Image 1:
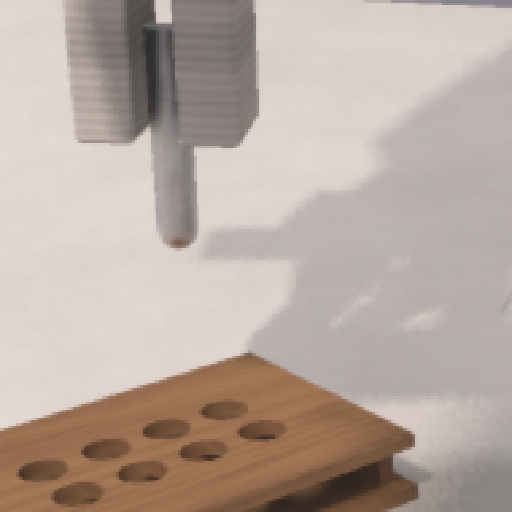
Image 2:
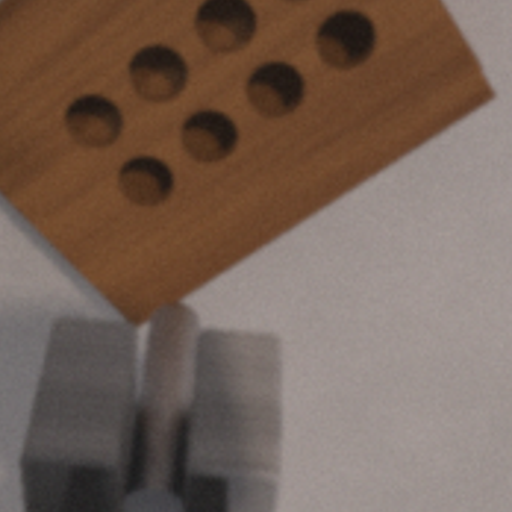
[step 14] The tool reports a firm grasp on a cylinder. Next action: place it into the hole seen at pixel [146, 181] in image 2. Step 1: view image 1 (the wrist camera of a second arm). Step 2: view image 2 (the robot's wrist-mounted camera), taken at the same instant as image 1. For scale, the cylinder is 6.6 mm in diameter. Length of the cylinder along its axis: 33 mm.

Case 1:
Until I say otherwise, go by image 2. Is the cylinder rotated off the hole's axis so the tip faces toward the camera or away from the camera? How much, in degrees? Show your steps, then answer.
If it were straight, the cylinder would be seen about 35° from end-on
It's seen about 39° from end-on
Its rear end leans 39 - 35 = 4° away from the camera, so its tip points toward the camera
So: toward, 4 deg
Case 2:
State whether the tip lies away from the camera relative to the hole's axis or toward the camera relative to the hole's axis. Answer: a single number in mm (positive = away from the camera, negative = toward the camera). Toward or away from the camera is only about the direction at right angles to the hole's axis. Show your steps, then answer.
Image 2: tip at [176, 312], hole at [146, 181]
Image 1: tip at [178, 247], hole at [224, 410]
Let g be the gap along the axis, d the offset away from image 2's camera, and s the offset to the right in image 2
s ≈ 4.9 mm
In image 2 it looks 15.8 mm out along the axis: 0.47 g + 0.88 d - 0.03 s = 15.8
In image 1 it looks 26.1 mm out along the axis: 0.92 g + 0.39 d + 0.08 s = 26.1
Solving: g = 26.2 mm, d = 4.1 mm
So: +4.1
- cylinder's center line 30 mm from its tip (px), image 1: [166, 48]
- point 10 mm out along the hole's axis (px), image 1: [217, 353]
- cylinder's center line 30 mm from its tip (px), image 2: [156, 487]
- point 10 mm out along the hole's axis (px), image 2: [143, 217]
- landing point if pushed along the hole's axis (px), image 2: [179, 208]
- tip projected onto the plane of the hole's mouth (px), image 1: [199, 400]
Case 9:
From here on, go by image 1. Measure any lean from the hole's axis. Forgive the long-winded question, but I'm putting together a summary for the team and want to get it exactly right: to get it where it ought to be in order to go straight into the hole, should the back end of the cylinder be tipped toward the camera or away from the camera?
Toward
